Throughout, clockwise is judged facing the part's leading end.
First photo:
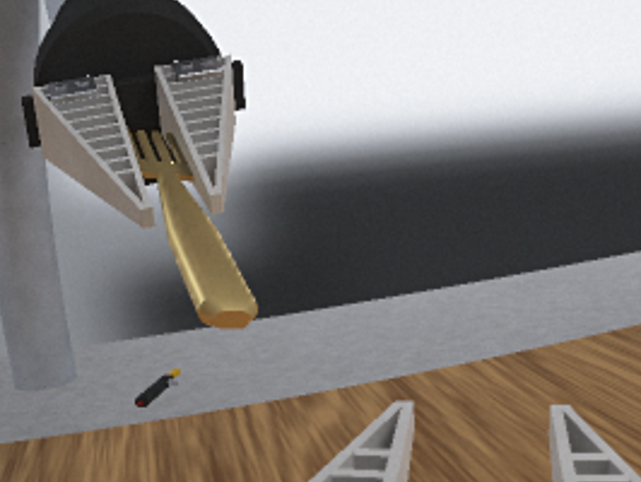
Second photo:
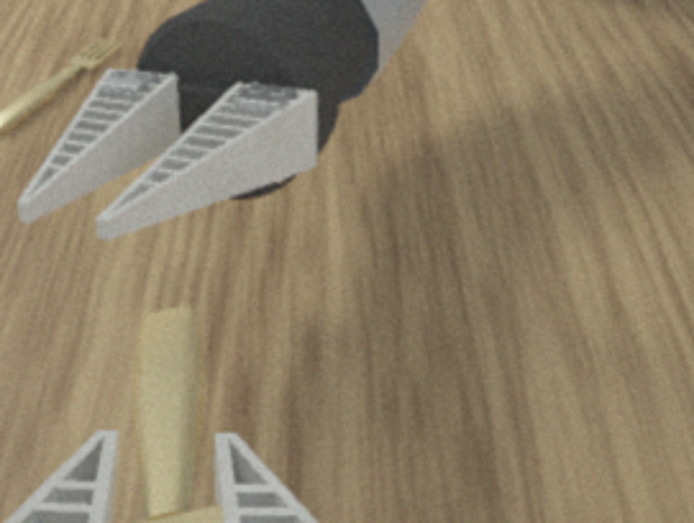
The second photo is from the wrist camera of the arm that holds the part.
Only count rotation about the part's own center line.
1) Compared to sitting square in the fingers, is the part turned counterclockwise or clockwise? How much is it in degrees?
Clockwise, 17 degrees
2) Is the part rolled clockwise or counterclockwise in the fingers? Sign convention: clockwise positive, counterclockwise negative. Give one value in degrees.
17
